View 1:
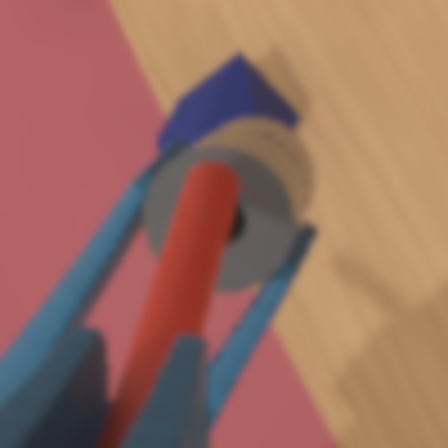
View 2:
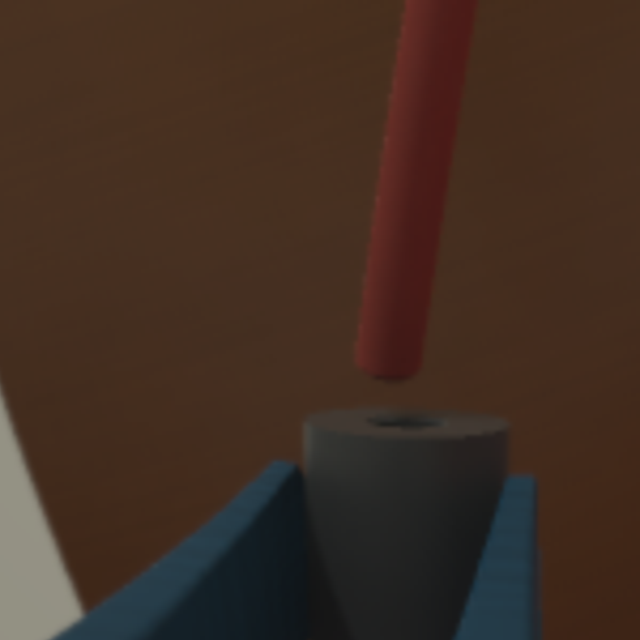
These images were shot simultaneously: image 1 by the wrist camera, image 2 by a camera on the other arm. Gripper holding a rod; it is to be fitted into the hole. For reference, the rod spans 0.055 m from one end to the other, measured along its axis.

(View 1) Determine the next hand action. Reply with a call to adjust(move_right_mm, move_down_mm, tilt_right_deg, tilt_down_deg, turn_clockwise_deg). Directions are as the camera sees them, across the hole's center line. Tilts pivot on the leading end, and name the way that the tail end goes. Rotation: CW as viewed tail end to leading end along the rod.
adjust(-0.1, 5.4, 0, -20, 0)
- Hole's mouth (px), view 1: (218, 220)
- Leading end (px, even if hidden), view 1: (213, 181)
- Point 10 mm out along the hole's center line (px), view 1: (205, 235)
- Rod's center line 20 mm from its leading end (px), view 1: (188, 269)
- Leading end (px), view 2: (387, 370)
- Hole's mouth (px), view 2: (407, 421)
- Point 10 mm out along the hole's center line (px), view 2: (407, 312)
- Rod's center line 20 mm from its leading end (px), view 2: (415, 168)
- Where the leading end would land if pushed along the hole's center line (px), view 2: (387, 413)
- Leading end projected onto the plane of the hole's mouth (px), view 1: (218, 176)
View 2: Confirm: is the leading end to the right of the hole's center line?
No
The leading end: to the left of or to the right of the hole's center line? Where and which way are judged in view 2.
Left
